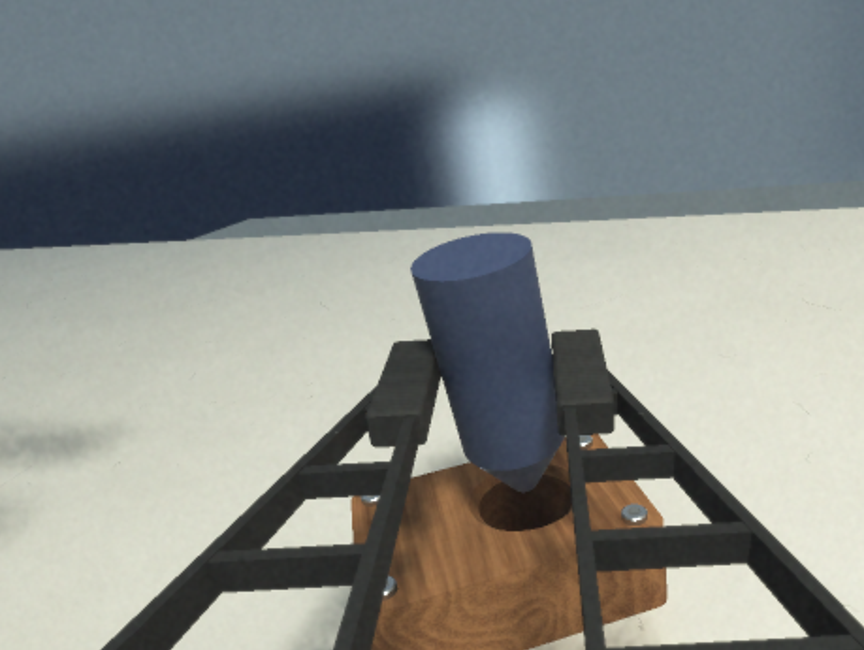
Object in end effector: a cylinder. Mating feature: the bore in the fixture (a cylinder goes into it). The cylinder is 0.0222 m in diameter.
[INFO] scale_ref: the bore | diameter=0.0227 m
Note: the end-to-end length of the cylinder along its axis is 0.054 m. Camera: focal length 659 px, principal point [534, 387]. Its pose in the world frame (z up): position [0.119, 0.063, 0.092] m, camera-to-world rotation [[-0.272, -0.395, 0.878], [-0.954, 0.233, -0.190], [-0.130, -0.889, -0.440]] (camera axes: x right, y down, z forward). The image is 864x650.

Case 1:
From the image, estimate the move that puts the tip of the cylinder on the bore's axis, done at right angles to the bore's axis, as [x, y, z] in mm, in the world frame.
[6.5, -0.6, 0.0]
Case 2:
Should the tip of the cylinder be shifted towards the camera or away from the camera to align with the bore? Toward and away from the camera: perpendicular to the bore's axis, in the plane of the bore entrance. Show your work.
Bottom at [525, 484], bore at [524, 494]
Gap along the axis ≈ 7.2 mm
Pushed straight in, it lands at [529, 510]
Its miss has a component of 16.6 px towards the camera
Scale that way ≈ 2.57 px/mm
Offset = 16.6 / 2.57 = 6.5 mm
Answer: away
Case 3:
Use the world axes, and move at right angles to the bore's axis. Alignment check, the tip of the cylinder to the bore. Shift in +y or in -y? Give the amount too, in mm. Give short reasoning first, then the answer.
Move right ≈ -0.5 mm, along [-0.17, -0.99, 0.00]
Move away from the camera ≈ 6.5 mm, along [0.99, -0.17, 0.00]
y: -0.5 × -0.99 + 6.5 × -0.17 = -0.6 mm
Answer: 0.6 mm -y
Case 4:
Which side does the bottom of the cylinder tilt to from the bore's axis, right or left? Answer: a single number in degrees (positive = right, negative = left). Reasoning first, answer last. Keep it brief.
Bottom at [525, 484]
50 mm back along its center line: [475, 275]
If it were straight, that would be at [489, 265]
The difference has a component of 14.7 px left
At about 5.4 px/mm, that's 14.7 / 5.4 = 2.7 mm
Its rear end leans asin(2.7 / 50) = 3° that way, so its bottom points right
Answer: 3
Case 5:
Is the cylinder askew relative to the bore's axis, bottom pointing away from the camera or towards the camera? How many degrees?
5° away
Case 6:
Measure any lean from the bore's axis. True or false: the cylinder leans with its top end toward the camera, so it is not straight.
True
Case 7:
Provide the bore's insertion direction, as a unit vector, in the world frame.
[0.00, 0.00, -1.00]
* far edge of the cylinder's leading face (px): [524, 477]
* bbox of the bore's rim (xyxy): [477, 467, 572, 525]
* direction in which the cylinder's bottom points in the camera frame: [0.17, 0.84, 0.52]
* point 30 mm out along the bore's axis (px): [506, 380]
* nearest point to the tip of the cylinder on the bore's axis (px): [520, 469]
